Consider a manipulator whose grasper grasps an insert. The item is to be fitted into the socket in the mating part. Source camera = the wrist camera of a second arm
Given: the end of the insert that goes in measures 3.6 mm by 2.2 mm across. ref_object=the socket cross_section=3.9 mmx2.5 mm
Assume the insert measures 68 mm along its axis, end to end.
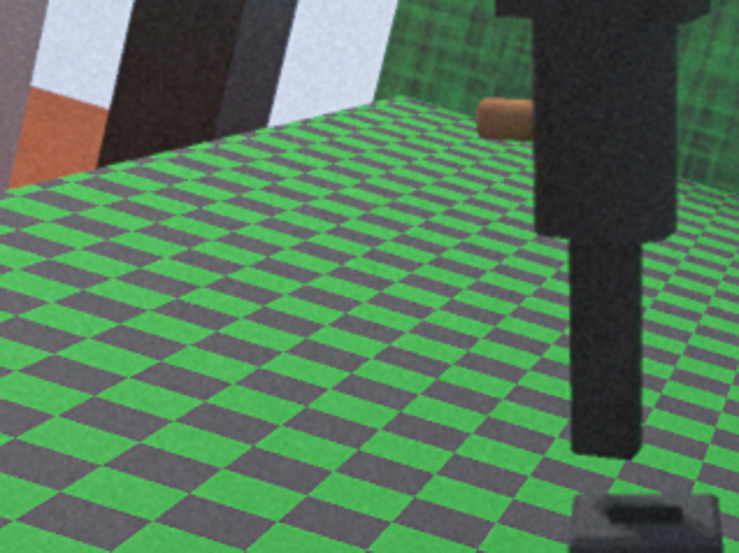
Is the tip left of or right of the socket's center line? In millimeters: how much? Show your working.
Tip at (606, 450), socket at (645, 514)
Gap along the axis ≈ 2.4 mm
Pushed straight in, it lands at (607, 493)
Its miss has a component of 38.6 px left
Scale that way ≈ 18.76 px/mm
Offset = 38.6 / 18.76 = 2.1 mm
=> 2.1 mm left

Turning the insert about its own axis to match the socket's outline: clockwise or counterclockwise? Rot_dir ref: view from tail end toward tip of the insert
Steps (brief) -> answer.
Across its tip, its midline runs from (575, 447) to (638, 454)
Matched to the socket, that would run from (573, 450) to (640, 450)
So it's rolled about 17° clockwise
=> counterclockwise

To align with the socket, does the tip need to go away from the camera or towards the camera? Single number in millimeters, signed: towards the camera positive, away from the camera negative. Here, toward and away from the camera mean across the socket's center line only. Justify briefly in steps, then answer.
Tip at (606, 450), socket at (645, 514)
Gap along the axis ≈ 2.4 mm
Pushed straight in, it lands at (607, 493)
Its miss has a component of 21.4 px away from the camera
Scale that way ≈ 7.33 px/mm
Offset = 21.4 / 7.33 = 2.9 mm
=> 2.9

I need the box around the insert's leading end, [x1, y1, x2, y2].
[568, 440, 644, 461]

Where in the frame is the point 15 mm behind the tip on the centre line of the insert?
(605, 178)

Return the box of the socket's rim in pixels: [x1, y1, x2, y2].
[607, 505, 683, 524]

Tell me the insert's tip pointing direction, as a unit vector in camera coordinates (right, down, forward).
[0.00, 0.97, 0.26]

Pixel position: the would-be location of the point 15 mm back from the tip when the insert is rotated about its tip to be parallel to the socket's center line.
(605, 178)

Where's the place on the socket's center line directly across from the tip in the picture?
(645, 471)

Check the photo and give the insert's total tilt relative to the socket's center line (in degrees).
0

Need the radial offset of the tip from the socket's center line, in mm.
3.6
